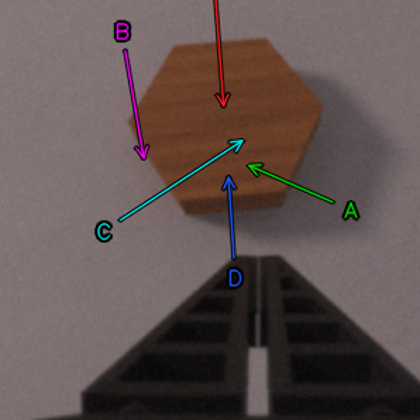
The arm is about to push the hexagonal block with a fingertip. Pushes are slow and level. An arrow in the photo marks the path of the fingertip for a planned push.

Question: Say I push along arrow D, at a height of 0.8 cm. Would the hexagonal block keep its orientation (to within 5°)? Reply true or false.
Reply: true
